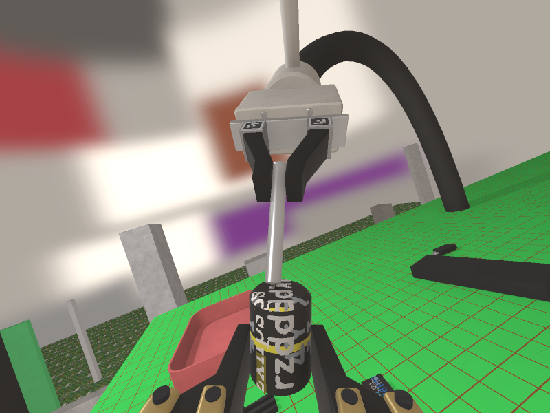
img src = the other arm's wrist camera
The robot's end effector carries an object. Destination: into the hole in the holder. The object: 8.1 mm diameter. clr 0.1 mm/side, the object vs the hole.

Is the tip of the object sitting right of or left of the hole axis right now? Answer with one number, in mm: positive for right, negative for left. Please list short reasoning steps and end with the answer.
Tip at (272,283), hole at (280,286)
Gap along the axis ≈ 1.5 mm
Pushed straight in, it lands at (272,286)
Its miss has a component of 8.0 px left
Scale that way ≈ 2.08 px/mm
Offset = 8.0 / 2.08 = 3.8 mm
So: -3.8

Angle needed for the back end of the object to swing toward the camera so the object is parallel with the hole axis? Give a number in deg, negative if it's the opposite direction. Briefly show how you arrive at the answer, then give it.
If it were straight, the object would be seen about 67° from end-on
It's seen about 86° from end-on
Its back end leans 86 - 67 = 19° away from the camera, so its tip points toward the camera
So: +19

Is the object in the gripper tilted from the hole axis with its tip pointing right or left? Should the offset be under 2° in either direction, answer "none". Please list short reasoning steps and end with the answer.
Tip at (272,283)
50 mm back along its center line: (278,186)
If it were straight, that would be at (272,178)
The difference has a component of 6.6 px right
At about 1.96 px/mm, that's 6.6 / 1.96 = 3.4 mm
Its back end leans asin(3.4 / 50) = 4° that way, so its tip points left
So: Left
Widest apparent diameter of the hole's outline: 17 px
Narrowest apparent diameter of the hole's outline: 7 px
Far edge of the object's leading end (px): (272,282)
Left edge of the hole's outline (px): (272,286)
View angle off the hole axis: 66°
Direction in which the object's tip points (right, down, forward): [-0.06, 0.96, -0.28]
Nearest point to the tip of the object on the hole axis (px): (280,283)
